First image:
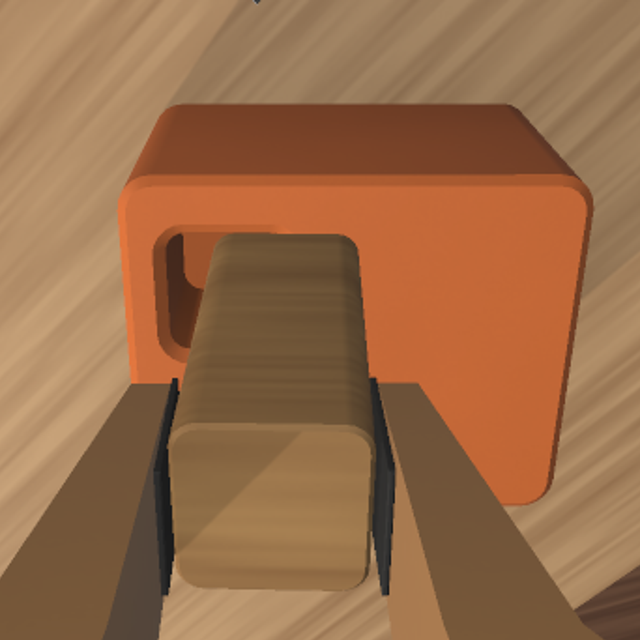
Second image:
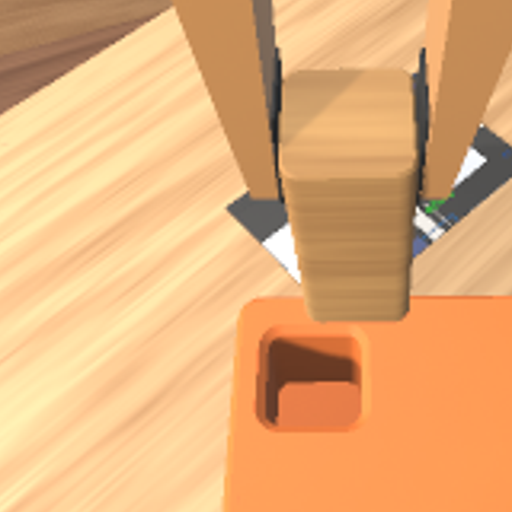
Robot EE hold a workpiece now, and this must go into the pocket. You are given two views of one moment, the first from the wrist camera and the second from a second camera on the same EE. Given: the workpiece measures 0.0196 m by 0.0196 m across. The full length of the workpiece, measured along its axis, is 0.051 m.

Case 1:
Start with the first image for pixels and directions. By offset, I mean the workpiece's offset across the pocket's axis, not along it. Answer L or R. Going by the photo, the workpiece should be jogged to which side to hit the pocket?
L
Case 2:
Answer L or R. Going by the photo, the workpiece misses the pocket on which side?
R
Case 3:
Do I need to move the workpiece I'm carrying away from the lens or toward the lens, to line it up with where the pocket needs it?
I need to move it away from the lens.
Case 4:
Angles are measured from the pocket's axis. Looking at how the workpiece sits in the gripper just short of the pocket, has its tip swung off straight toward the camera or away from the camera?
Its tip has swung 2.1° toward the camera.
